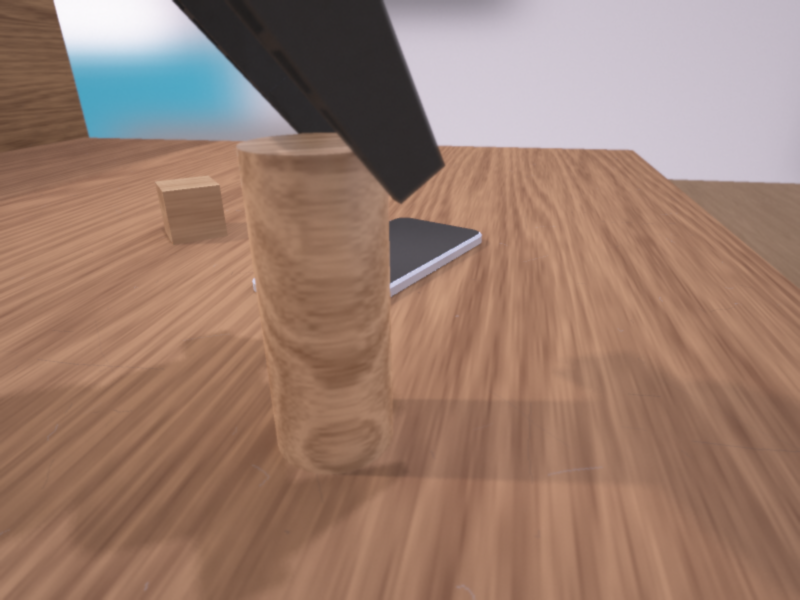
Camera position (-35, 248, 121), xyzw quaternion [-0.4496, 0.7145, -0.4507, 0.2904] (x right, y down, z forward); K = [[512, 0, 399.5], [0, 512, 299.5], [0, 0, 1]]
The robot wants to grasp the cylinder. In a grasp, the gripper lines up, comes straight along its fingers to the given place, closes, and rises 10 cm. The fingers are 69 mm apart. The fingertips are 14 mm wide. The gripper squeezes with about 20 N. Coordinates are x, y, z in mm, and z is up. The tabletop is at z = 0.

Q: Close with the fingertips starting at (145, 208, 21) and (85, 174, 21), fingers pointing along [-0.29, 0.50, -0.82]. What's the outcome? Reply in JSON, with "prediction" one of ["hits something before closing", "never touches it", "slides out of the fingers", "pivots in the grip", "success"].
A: {"prediction": "slides out of the fingers"}
